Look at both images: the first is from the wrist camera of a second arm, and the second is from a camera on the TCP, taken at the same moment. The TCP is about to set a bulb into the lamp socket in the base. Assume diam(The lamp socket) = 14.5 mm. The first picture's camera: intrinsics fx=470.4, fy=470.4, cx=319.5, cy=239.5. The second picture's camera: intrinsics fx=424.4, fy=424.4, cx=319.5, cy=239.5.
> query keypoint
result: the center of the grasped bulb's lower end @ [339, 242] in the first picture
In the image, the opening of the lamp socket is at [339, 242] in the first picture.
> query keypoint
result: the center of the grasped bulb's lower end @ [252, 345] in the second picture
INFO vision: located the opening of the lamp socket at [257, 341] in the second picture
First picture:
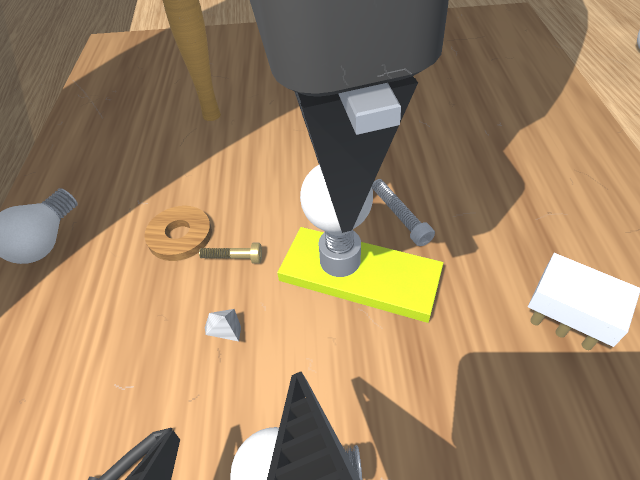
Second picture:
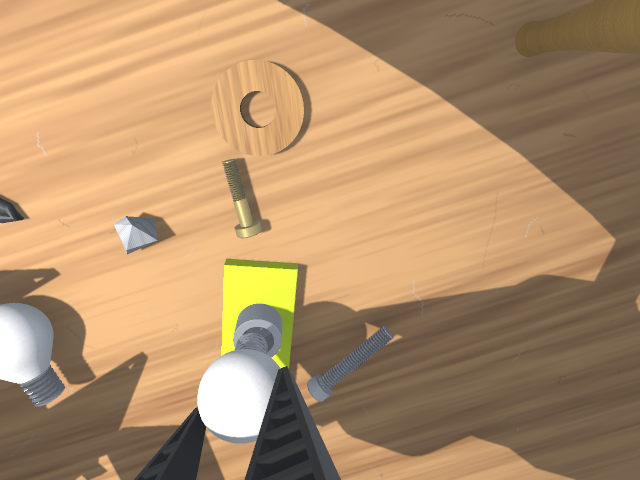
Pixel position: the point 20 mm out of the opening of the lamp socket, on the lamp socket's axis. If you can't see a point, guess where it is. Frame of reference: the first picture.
[339, 215]
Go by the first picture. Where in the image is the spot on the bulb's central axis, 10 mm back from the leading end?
[338, 229]
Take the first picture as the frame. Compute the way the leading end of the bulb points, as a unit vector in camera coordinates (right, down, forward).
[0.08, 0.63, 0.77]
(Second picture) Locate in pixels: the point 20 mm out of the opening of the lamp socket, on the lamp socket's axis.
[254, 369]
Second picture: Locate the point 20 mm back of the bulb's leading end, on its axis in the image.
[247, 373]
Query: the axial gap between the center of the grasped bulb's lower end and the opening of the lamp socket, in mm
3 mm
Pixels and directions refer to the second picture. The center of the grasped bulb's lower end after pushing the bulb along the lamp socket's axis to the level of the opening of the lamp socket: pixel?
[252, 342]
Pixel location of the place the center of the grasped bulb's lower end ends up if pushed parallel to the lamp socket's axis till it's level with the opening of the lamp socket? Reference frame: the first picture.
[339, 246]
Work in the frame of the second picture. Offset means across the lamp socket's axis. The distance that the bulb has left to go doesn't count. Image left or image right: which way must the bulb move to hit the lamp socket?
Image right
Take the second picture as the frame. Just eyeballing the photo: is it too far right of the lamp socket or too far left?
It's too far left.
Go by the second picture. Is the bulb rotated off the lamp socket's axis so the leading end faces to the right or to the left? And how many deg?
right, 1°
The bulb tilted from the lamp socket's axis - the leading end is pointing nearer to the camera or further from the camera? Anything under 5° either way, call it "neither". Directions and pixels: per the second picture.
neither
